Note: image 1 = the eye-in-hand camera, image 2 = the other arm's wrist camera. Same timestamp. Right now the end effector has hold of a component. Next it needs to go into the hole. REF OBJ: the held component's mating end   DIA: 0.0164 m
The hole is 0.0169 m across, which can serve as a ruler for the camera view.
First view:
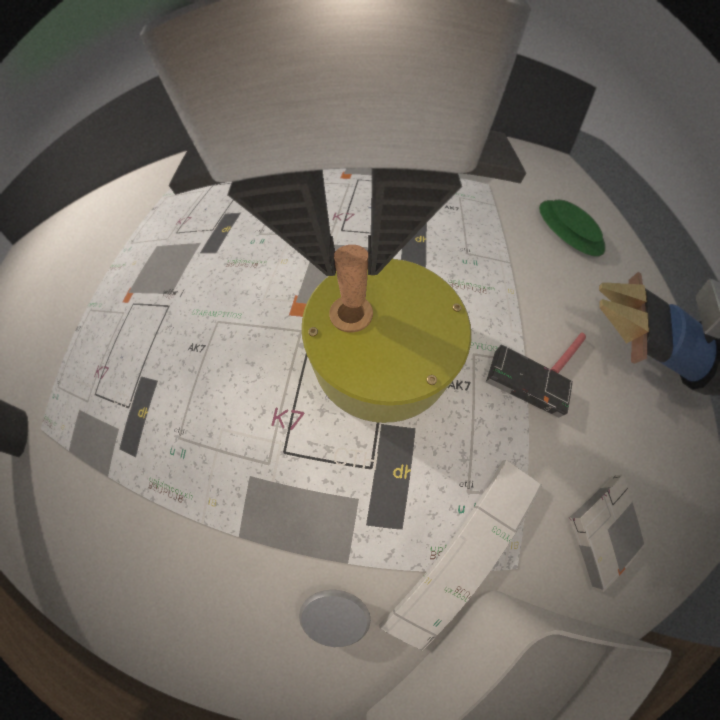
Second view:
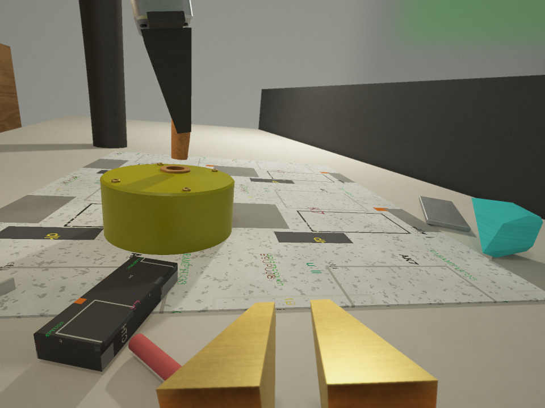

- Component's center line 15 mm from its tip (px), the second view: (180, 142)
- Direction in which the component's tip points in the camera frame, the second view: [-0.14, 0.95, 0.28]
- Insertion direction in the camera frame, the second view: [-0.10, 0.95, 0.30]
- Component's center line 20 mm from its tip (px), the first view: (352, 275)
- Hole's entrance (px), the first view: (351, 311)
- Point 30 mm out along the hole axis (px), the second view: (175, 135)
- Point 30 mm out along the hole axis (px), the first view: (348, 280)
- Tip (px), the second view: (179, 158)

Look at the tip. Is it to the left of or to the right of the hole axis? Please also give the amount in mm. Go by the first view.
Right, 2.1 mm

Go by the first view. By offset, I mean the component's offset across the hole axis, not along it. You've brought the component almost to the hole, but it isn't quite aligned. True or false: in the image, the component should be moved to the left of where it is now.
True
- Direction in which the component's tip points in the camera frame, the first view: [0.02, 0.46, 0.89]
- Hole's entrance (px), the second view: (175, 168)
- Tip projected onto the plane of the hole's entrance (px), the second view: (179, 168)

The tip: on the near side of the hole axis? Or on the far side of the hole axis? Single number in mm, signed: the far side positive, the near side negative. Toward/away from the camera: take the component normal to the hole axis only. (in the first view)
3.2

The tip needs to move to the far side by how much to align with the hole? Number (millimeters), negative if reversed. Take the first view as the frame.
-3.2
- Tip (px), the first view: (353, 298)
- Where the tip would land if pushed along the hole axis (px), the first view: (354, 307)
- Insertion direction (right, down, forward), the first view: [0.01, 0.41, 0.91]

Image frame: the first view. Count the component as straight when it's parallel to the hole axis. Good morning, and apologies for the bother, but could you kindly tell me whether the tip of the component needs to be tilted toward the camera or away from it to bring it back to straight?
Away

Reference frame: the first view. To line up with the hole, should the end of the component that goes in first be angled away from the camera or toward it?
away
